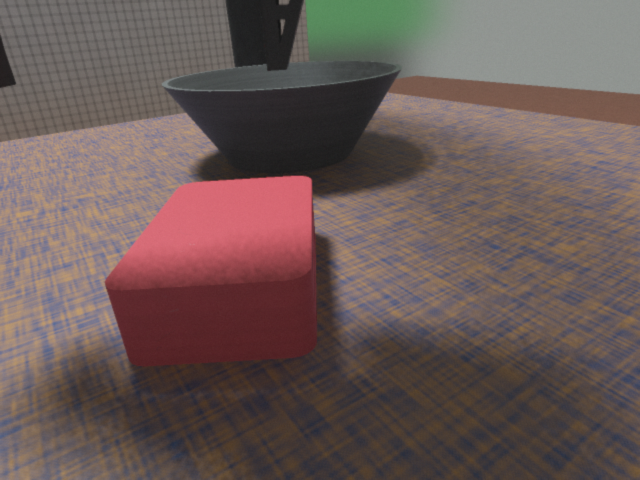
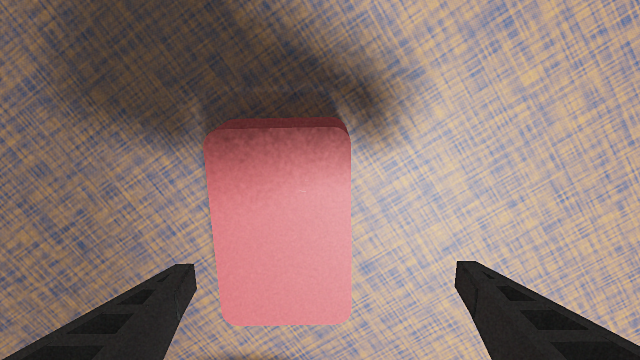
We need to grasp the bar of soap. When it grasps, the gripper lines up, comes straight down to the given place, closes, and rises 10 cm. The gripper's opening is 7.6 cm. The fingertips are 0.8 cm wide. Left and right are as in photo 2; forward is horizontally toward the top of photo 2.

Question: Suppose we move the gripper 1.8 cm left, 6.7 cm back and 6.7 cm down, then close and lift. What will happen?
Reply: The fingers miss it, and close on air.

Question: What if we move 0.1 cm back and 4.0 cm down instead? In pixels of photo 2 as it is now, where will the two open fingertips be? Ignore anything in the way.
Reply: [226, 225] and [422, 223]

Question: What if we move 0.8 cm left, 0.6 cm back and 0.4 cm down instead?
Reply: [174, 284] and [422, 282]
